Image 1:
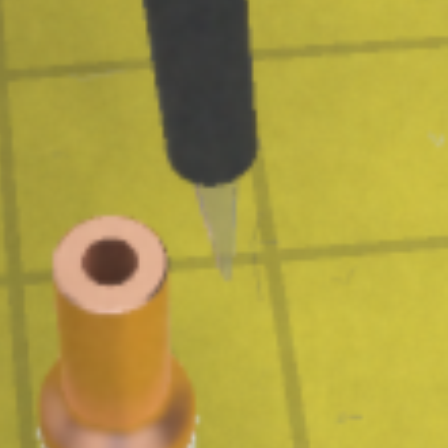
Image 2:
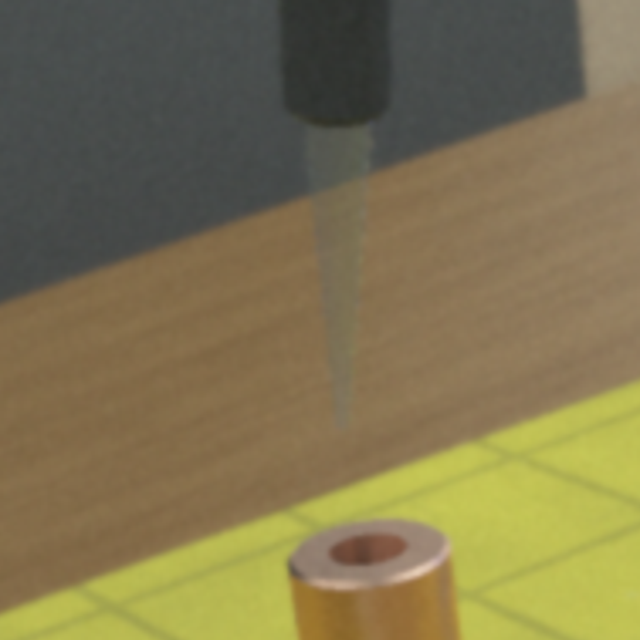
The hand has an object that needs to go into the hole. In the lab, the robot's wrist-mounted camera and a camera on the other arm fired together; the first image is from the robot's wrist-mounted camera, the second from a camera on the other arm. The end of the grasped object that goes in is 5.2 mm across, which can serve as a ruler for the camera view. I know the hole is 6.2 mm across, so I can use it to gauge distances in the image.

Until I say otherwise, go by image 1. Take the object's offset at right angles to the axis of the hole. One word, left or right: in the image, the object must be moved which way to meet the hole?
left

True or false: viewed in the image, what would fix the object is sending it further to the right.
False

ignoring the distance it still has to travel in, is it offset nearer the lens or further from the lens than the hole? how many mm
nearer the lens, 5 mm

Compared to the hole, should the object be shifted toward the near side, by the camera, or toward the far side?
Toward the far side, 5 mm.

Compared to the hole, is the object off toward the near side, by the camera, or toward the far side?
Toward the near side, 5 mm.

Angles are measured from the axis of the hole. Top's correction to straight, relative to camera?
4.9° away from the camera.

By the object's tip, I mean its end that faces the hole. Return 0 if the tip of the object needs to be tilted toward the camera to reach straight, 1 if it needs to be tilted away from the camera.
0

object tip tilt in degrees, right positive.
4.6

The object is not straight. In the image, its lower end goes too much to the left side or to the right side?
right

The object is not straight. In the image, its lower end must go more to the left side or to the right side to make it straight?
left
